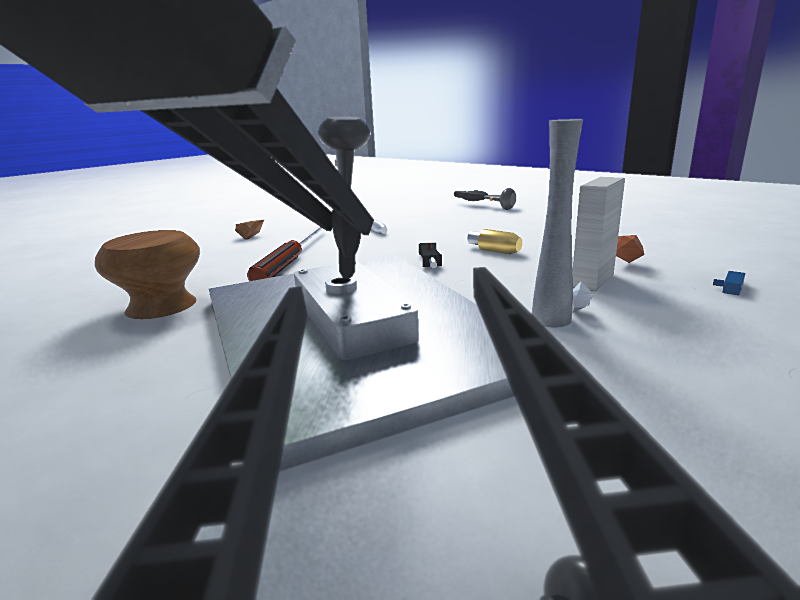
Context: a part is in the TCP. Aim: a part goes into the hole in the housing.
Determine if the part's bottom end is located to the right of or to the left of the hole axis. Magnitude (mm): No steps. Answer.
Right, 3.7 mm
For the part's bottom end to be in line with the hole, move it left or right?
Left
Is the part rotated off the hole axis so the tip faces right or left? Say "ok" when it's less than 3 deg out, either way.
Left
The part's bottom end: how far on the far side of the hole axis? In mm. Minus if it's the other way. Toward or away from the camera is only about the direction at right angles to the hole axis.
-3.0
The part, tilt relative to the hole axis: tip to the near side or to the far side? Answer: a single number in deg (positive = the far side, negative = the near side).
+4
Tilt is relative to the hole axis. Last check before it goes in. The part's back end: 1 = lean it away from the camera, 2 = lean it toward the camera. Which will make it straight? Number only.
1
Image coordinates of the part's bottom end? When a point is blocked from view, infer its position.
(347, 276)
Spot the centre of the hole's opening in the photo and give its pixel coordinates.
(340, 280)
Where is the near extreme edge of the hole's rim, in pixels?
(341, 283)
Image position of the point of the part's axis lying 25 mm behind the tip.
(346, 231)
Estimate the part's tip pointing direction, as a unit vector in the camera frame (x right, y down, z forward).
[-0.02, 0.90, 0.43]
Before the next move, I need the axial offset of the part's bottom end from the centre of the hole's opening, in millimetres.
3.2 mm
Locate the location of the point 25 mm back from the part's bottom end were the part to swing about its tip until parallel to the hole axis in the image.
(343, 230)
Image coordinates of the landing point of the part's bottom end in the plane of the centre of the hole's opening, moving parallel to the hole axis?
(347, 281)
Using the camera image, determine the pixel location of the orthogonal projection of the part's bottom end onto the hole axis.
(340, 275)
